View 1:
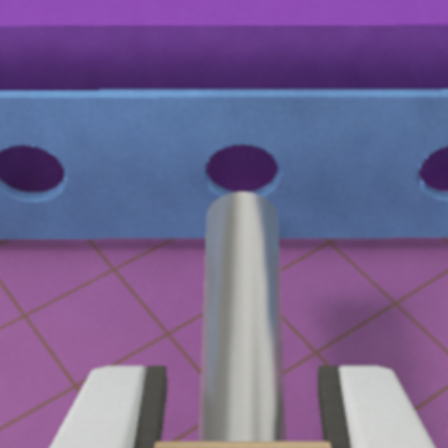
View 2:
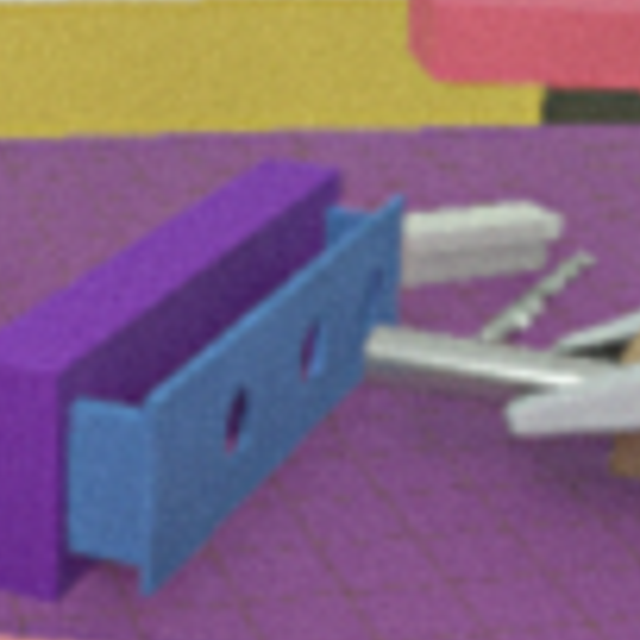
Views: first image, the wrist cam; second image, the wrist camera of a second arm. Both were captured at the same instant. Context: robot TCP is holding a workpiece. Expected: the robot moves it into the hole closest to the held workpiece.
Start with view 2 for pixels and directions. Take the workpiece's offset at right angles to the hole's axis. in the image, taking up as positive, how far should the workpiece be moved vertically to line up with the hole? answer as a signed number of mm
-1.4 mm
